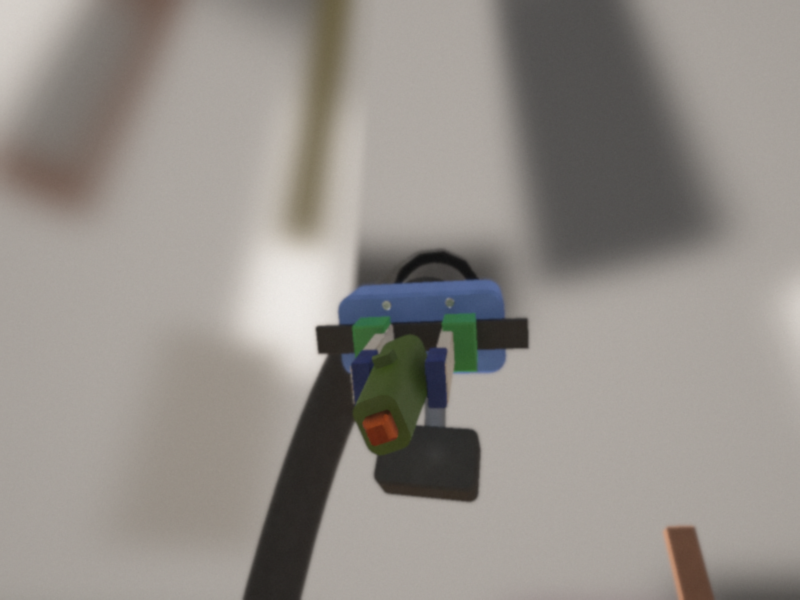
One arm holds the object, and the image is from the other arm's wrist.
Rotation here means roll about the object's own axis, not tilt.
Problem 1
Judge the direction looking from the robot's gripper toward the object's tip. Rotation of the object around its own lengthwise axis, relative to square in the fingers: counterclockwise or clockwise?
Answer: clockwise
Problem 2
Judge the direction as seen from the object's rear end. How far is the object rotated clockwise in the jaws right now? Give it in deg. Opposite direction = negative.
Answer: 19
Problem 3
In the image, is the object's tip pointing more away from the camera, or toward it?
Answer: toward
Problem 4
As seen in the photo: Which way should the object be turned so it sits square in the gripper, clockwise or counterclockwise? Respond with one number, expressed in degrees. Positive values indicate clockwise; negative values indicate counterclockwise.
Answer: 19
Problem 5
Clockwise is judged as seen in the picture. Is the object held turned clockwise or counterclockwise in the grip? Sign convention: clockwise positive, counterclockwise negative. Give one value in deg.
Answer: -19
